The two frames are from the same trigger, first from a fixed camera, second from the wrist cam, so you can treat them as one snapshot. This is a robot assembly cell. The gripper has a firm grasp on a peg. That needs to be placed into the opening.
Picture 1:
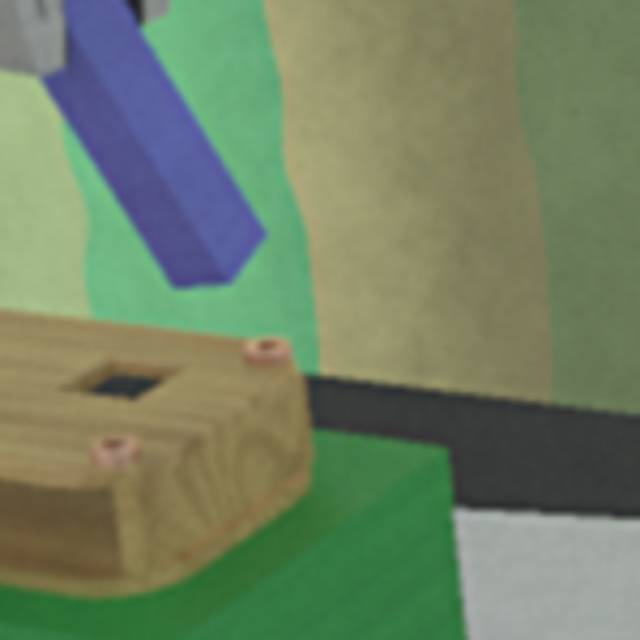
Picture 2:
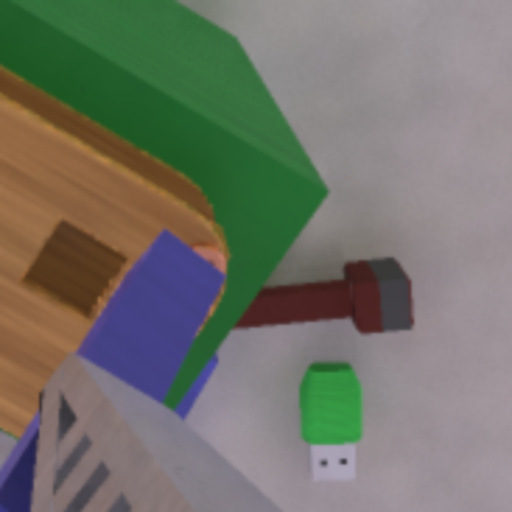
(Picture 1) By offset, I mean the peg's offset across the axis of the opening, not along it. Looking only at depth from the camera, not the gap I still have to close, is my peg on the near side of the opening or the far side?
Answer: It's on the far side.
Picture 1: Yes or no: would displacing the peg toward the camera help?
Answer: Yes
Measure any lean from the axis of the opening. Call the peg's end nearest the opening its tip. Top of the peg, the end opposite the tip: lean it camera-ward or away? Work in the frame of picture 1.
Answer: Away
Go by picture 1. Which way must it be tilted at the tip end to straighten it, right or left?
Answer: left
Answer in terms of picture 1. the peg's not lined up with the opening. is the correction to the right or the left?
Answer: to the left
